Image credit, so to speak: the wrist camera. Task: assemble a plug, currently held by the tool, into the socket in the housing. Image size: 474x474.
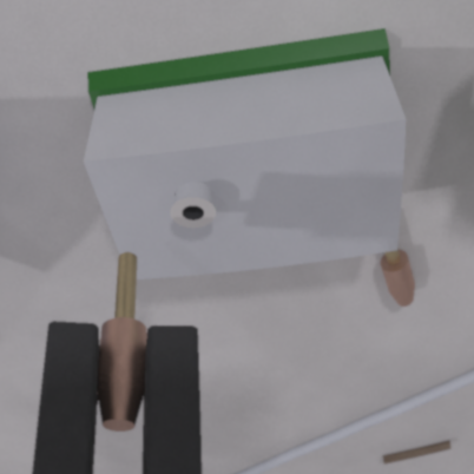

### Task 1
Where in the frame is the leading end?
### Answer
[127, 255]
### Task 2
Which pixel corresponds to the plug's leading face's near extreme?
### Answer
[128, 251]
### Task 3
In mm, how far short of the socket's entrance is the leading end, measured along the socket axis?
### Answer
10 mm
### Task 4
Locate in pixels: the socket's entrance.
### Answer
[193, 212]
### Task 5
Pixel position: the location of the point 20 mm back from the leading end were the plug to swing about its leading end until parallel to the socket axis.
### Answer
[117, 337]
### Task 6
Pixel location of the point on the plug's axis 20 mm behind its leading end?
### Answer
[123, 338]
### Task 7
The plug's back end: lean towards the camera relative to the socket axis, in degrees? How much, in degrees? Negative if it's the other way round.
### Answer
0
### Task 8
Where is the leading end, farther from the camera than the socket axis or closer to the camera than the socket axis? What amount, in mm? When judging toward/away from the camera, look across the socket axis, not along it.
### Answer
4 mm farther
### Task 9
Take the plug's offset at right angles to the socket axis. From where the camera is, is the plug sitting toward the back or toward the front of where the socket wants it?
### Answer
back
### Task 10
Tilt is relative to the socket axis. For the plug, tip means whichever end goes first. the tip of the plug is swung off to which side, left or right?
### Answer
left
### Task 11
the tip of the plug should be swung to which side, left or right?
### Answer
right
